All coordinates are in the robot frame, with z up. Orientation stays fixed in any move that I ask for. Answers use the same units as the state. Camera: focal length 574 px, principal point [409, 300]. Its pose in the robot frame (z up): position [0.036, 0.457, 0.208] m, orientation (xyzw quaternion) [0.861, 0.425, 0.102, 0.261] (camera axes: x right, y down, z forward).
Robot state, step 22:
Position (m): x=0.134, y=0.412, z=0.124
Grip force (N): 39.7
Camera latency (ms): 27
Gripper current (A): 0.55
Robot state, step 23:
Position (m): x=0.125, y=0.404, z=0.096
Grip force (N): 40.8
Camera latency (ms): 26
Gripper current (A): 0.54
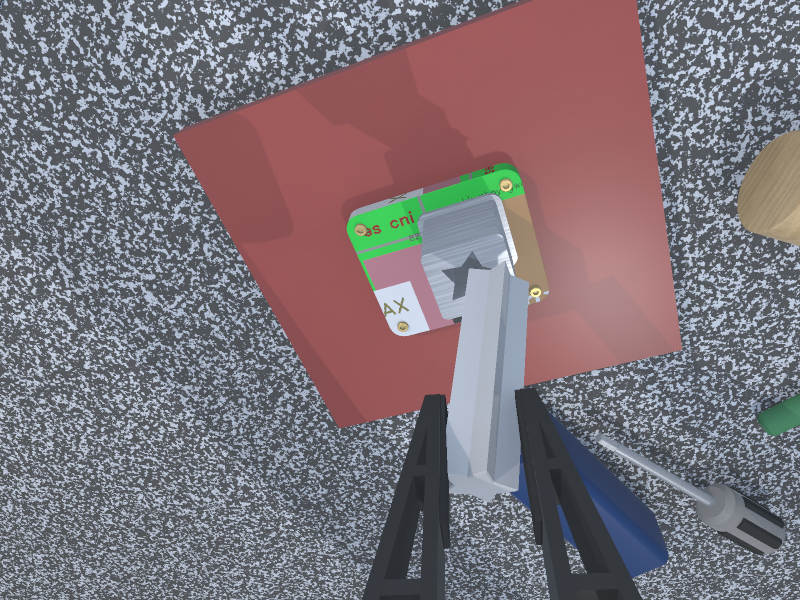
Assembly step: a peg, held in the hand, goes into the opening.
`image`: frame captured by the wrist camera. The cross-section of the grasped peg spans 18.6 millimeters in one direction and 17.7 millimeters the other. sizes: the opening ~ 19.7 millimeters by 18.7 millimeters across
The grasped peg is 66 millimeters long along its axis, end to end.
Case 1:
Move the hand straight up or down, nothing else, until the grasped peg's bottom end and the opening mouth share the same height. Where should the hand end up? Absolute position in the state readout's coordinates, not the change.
x=0.125, y=0.404, z=0.086

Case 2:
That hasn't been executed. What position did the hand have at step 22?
x=0.134, y=0.412, z=0.124
